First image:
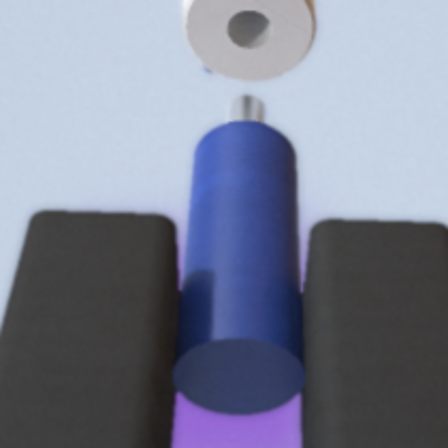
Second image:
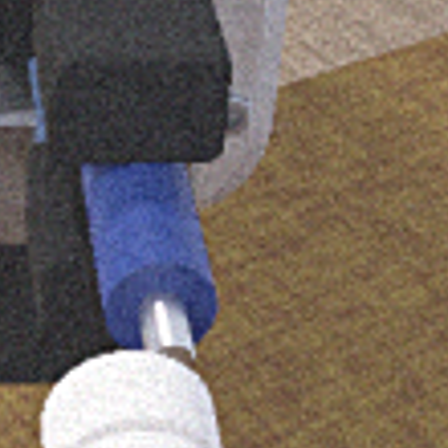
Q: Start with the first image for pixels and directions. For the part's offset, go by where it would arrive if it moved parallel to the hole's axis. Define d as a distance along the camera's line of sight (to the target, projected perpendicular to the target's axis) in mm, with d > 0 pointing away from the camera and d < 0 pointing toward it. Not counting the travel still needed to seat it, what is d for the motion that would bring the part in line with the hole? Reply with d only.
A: -4
